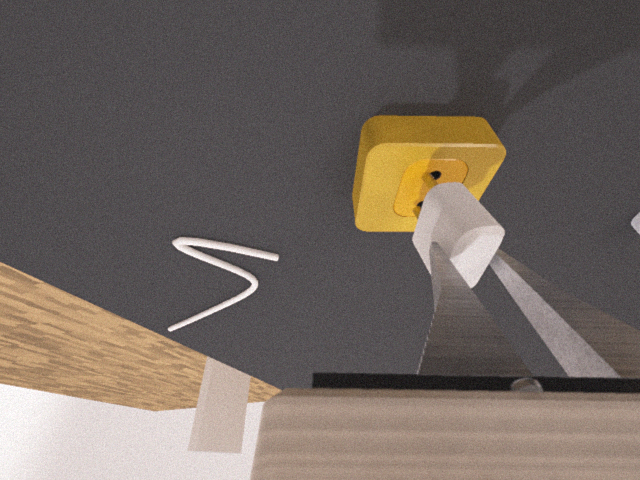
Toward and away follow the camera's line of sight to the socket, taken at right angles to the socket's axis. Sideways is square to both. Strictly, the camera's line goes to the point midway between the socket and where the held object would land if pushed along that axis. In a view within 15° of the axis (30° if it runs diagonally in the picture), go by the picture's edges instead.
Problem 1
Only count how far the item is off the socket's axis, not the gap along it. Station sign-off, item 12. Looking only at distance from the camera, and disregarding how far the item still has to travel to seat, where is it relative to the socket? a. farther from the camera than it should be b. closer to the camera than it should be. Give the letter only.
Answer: b

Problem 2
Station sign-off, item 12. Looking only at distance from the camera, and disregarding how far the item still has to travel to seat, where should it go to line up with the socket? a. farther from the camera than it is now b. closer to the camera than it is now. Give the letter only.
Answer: a

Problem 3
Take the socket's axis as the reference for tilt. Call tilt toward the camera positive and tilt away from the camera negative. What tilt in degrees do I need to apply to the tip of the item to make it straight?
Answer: +4°

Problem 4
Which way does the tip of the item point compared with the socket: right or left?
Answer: Left

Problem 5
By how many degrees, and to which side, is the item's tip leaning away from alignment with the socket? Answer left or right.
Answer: 11 degrees, left

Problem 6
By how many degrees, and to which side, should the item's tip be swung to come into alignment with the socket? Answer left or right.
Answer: 11 degrees, right

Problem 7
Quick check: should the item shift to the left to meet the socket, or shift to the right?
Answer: It should shift to the right.

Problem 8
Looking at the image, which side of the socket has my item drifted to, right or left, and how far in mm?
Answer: Left, 4 mm

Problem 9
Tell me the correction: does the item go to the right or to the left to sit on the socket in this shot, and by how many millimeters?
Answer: To the right, 4 millimeters
